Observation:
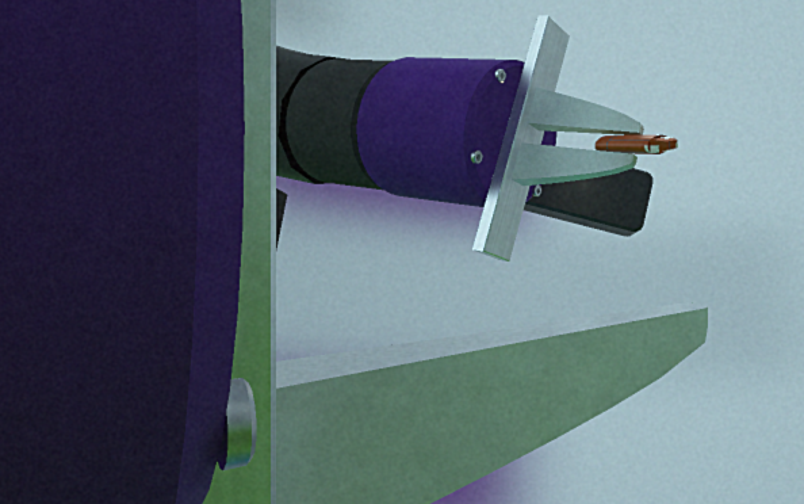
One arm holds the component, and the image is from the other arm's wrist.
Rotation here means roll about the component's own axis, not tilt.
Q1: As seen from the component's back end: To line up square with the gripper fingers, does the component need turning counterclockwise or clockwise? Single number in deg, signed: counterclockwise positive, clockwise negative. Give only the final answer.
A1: +27
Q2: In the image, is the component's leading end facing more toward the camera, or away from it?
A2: toward
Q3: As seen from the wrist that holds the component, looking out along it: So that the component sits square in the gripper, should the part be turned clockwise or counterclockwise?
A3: counterclockwise
